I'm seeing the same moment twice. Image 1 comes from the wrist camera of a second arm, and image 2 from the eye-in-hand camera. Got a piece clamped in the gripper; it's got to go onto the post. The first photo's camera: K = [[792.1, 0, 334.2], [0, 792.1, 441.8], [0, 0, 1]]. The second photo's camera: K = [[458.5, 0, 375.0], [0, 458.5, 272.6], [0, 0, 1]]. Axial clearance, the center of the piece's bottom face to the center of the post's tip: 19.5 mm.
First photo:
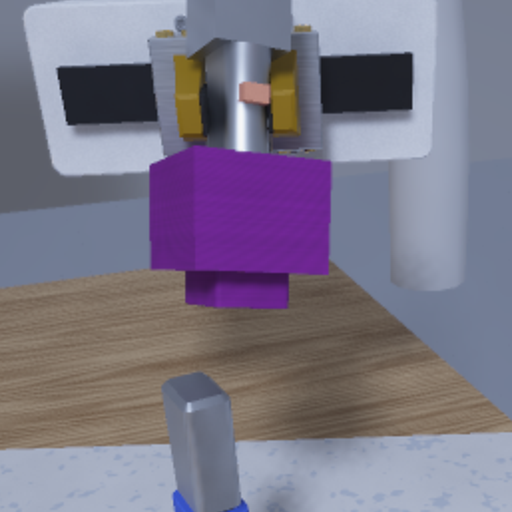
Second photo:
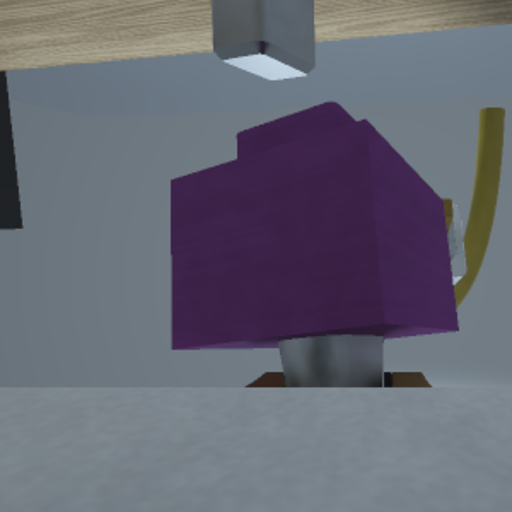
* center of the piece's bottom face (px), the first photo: (235, 306)
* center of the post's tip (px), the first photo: (194, 386)
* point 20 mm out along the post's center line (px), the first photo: (185, 323)
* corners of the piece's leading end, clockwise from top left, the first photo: (184, 303), (252, 305), (290, 308), (216, 307)
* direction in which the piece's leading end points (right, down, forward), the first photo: [-0.03, 0.98, 0.20]
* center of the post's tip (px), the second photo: (267, 68)
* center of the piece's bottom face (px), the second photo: (321, 147)
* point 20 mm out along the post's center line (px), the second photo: (269, 155)
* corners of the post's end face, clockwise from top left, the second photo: (220, 60), (261, 53), (308, 75), (271, 80)
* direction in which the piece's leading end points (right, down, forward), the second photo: [-0.09, -0.98, 0.19]
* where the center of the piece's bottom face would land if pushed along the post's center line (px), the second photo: (319, 50)
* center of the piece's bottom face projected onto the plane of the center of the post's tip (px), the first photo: (241, 365)
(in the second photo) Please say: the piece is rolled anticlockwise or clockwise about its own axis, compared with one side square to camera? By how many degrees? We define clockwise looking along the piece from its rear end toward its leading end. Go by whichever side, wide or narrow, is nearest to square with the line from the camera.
anticlockwise, 28 degrees
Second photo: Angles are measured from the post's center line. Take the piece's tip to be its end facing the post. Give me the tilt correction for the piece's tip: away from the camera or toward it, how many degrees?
Toward the camera, 20°
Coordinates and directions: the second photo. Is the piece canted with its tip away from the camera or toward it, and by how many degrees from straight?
Tip away from the camera, 20°
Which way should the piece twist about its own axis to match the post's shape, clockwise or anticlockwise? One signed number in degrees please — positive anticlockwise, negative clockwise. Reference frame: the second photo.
2
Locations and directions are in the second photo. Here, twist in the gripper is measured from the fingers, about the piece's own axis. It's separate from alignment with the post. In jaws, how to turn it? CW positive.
+24°
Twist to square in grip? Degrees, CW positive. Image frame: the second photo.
+24°
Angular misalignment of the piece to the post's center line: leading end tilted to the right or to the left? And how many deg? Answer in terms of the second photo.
left, 2 degrees
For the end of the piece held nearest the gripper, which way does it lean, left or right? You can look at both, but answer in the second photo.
right
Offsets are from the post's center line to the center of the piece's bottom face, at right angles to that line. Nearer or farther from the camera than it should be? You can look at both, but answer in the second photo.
nearer
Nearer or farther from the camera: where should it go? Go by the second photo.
farther
